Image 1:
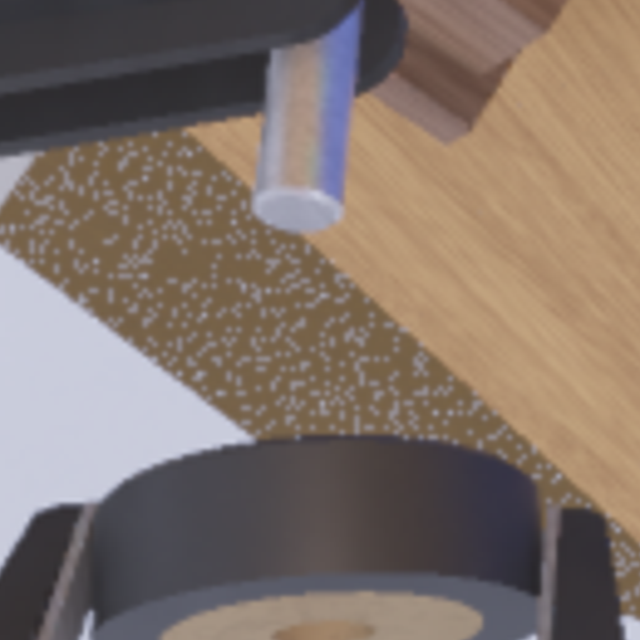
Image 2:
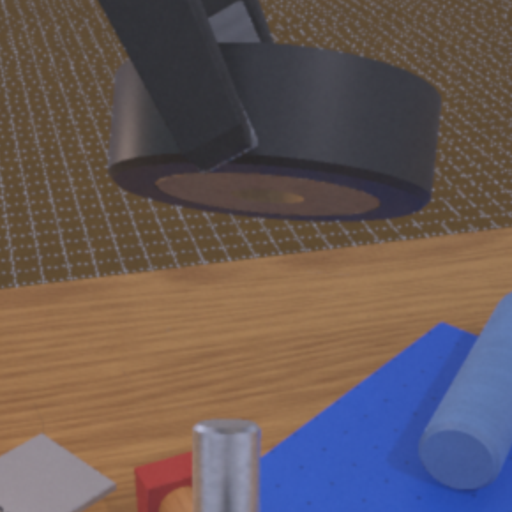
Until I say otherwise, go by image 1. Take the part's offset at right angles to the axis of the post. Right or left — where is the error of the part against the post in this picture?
Right
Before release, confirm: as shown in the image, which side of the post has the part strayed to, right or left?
Right
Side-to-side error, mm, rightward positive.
4.7 mm
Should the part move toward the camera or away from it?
toward
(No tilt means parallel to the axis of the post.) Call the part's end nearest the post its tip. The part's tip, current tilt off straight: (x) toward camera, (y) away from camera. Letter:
x
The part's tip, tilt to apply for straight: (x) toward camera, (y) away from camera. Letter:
y
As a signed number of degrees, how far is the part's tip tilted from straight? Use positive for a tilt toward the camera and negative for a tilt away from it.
+3°
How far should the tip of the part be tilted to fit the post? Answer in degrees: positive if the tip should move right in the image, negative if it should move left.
+7°
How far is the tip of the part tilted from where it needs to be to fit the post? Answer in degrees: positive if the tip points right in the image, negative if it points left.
-7°
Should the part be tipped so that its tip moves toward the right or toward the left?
Its tip should move toward the right.
